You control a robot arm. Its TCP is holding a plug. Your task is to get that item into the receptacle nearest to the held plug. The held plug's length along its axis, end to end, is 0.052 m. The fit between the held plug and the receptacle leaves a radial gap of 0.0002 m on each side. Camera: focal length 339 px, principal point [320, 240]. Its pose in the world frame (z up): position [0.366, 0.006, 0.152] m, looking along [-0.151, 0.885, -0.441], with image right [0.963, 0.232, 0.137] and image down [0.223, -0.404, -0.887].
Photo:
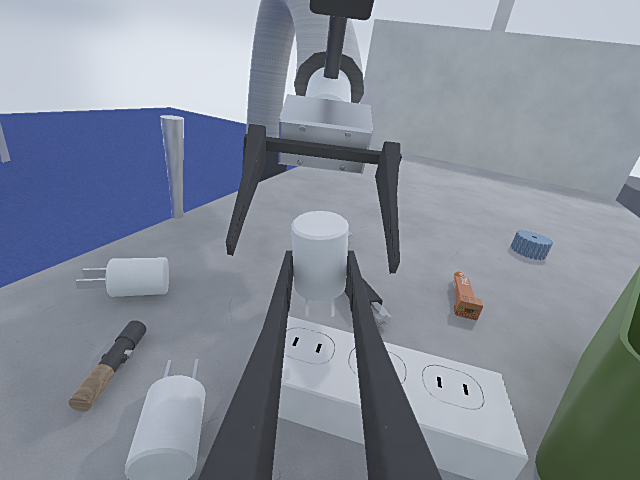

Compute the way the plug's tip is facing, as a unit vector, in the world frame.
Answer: [0.11, 0.11, -0.99]
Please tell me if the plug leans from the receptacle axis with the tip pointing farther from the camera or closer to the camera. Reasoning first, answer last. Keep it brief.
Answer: If it were straight, the plug would be seen about 52° from end-on
It's seen about 47° from end-on
Its top leans 52 - 47 = 5° closer to the camera, so its tip points farther from the camera
Answer: farther
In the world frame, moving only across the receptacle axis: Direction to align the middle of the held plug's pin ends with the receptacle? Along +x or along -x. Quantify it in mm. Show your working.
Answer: Move right ≈ -3.8 mm, along [0.99, 0.14, 0.00]
Move farther from the camera ≈ -2.6 mm, along [-0.14, 0.99, 0.00]
x: -3.8 × 0.99 + -2.6 × -0.14 = -3.4 mm
Answer: -x, 3.4 mm
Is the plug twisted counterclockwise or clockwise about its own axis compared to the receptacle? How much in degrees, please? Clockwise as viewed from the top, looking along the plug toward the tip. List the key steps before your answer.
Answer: Across its tip, its midline runs from [306, 312] to [333, 312]
Matched to the receptacle, that would run from [306, 310] to [333, 314]
So it's rolled about 14° counterclockwise
Answer: counterclockwise, 14°
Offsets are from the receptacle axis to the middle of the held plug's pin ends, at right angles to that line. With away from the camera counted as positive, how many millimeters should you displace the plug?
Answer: -2.6 mm
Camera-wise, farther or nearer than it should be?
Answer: Farther
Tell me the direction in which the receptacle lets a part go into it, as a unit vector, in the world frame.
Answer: [0.00, 0.00, -1.00]
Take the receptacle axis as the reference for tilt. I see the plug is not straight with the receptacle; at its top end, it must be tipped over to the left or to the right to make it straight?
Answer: It must be tipped to the right.
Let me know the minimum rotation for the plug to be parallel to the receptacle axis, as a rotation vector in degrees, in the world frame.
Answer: [-6, 7, 0]
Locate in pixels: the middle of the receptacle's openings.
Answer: [307, 344]
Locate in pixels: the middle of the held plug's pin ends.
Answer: [320, 312]
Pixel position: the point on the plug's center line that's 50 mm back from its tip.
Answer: [320, 226]
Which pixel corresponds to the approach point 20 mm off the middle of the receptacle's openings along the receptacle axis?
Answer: [311, 314]
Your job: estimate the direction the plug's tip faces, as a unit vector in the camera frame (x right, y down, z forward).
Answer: [0.00, 0.86, 0.52]
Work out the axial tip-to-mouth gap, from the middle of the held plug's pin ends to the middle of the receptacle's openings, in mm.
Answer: 20.1 mm
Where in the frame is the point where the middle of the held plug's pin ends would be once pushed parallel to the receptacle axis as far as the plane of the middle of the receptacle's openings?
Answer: [314, 342]
